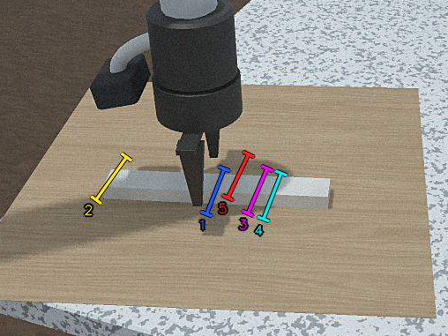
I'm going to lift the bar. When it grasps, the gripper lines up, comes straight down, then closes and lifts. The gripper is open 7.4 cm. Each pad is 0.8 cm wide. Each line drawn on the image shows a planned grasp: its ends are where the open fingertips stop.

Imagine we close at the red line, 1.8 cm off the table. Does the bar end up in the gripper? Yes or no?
No
